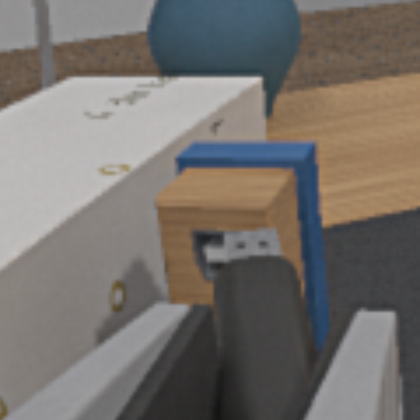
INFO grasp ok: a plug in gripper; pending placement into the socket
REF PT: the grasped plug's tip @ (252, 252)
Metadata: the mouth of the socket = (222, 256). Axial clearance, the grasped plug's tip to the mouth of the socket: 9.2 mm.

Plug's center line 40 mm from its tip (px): (273, 392)
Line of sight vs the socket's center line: 30°
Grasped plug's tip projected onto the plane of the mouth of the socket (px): (267, 229)

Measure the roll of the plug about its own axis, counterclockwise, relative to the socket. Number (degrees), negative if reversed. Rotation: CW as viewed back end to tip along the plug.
0

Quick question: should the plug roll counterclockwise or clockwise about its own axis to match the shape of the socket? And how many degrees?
0°

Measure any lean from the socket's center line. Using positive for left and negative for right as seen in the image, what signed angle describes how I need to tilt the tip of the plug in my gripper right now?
-18°

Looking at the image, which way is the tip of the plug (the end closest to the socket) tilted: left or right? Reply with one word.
left

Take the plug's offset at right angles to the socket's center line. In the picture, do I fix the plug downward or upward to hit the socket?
Fix it downward in the picture.

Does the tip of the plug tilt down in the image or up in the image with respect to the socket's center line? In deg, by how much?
Up, 1°
